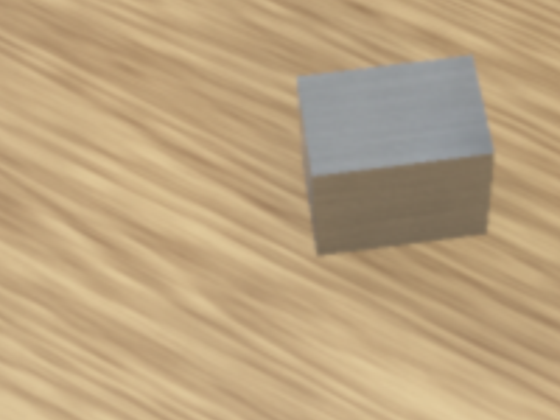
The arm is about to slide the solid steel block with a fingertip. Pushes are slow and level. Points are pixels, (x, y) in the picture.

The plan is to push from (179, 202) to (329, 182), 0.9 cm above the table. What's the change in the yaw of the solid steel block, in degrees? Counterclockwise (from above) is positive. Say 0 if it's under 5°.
0
